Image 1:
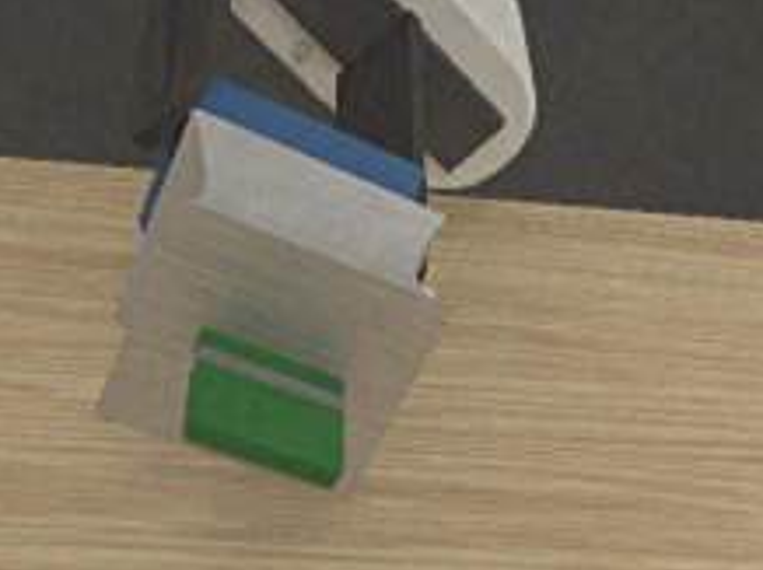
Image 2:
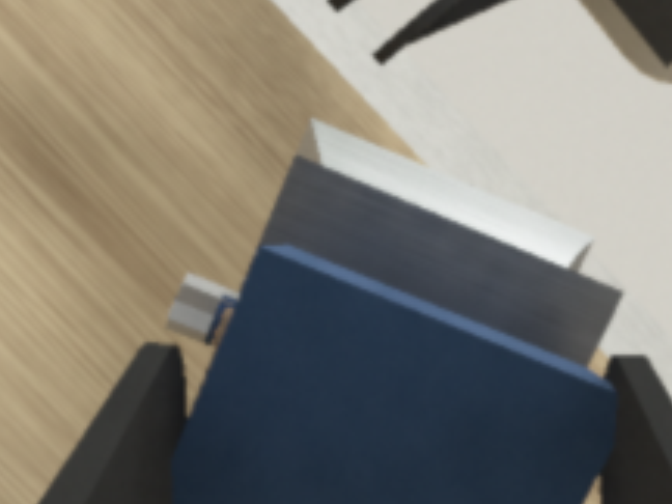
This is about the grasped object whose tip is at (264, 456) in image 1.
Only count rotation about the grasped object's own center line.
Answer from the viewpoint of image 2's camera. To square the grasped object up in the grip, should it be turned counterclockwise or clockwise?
Counterclockwise
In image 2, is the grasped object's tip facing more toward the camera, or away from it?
Away
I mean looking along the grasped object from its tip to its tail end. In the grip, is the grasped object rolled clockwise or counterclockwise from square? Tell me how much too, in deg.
22° counterclockwise
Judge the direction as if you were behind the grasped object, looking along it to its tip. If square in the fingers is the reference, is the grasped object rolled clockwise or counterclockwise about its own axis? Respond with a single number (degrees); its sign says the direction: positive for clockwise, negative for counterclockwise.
22
